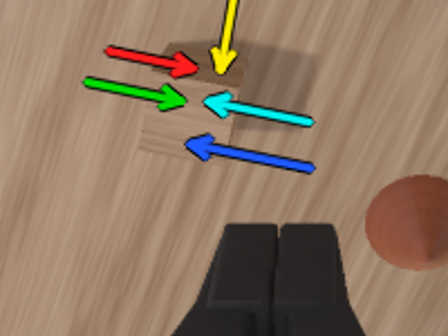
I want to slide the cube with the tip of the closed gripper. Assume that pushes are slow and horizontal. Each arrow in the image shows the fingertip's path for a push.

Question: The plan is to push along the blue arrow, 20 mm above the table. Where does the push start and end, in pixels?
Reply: From (310, 168) to (190, 144)

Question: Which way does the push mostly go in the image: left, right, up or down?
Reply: left

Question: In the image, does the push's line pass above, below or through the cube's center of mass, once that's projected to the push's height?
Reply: Below it

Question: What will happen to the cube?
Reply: It slides, and turns clockwise by about 50° (seen from above).
